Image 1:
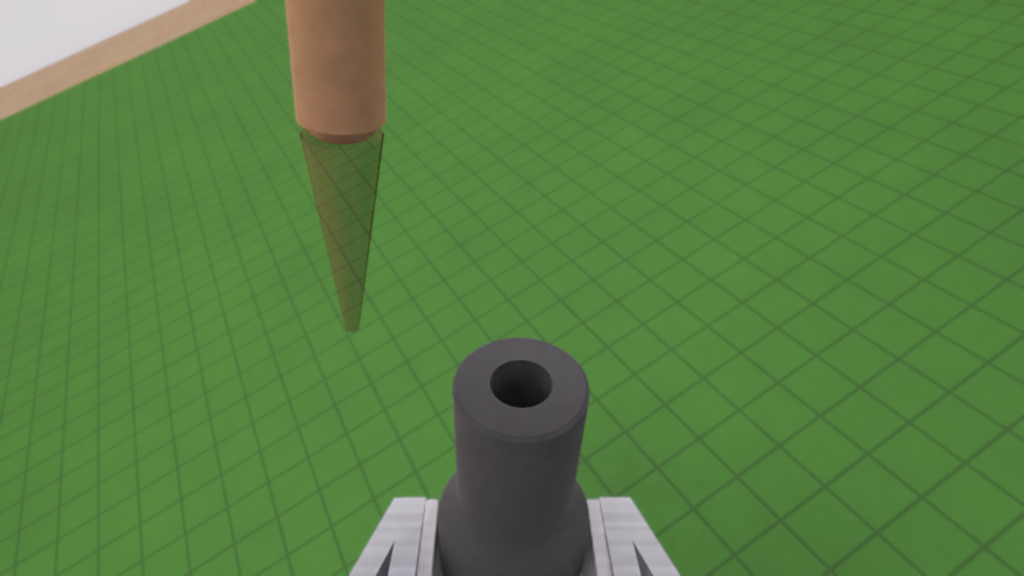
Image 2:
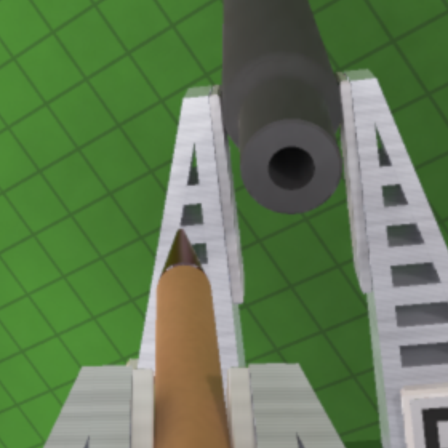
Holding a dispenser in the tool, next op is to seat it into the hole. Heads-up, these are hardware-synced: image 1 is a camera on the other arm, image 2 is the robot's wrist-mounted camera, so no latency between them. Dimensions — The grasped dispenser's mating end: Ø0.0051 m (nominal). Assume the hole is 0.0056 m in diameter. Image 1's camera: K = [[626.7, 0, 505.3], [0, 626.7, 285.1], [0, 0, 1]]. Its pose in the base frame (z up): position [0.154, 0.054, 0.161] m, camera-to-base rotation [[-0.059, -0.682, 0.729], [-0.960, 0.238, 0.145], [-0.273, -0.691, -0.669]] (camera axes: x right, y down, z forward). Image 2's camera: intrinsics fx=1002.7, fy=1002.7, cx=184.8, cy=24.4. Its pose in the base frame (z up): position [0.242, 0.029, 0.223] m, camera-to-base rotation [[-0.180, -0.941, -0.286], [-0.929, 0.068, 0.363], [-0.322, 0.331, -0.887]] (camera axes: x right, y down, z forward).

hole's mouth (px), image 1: (521, 383)
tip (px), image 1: (352, 328)
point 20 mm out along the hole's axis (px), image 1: (532, 190)
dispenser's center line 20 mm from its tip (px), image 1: (338, 61)
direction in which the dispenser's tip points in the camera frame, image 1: [-0.10, 0.82, 0.56]
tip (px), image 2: (180, 233)
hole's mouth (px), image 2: (291, 168)
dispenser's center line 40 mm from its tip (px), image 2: (190, 419)
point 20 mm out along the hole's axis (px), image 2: (303, 244)
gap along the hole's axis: 9 mm
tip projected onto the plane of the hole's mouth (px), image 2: (184, 199)
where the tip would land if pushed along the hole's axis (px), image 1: (366, 404)
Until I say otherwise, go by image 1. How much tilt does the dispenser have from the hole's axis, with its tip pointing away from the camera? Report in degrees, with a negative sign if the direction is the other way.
-5
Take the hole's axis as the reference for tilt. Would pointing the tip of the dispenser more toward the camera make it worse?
Yes
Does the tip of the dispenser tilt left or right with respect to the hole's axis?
left
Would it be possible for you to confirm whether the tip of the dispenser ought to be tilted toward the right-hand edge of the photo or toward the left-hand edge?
It ought to be tilted toward the right-hand edge.
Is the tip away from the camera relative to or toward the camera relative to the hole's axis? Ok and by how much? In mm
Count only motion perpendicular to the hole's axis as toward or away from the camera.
toward, 1 mm
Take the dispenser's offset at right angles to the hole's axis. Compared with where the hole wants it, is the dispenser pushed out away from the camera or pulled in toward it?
Pulled in
